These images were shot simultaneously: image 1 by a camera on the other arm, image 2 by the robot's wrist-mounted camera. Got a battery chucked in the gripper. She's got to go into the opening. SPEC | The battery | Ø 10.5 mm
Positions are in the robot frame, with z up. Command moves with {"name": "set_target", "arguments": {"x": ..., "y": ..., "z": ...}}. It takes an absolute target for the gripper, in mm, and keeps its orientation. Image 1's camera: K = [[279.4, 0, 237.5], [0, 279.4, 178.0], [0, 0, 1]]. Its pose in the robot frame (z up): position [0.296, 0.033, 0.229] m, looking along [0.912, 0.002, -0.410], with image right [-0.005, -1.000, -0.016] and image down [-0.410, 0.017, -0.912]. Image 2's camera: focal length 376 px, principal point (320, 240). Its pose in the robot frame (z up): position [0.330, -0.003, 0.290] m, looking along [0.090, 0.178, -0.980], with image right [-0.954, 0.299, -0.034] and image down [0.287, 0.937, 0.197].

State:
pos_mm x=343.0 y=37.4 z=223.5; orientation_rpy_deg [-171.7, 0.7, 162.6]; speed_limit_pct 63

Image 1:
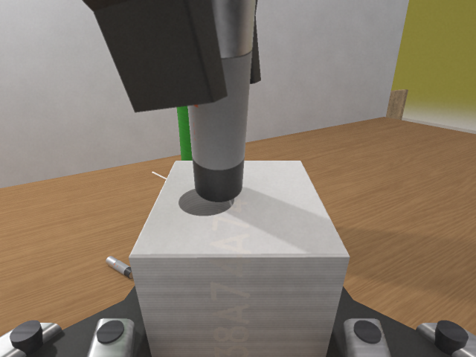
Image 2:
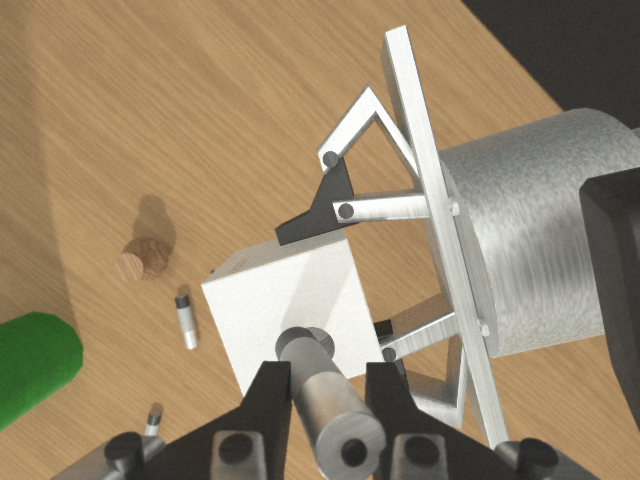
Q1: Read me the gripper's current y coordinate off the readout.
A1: 37.4 mm
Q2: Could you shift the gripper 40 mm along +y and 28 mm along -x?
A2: {"name": "set_target", "arguments": {"x": 315.0, "y": 77.4, "z": 223.5}}
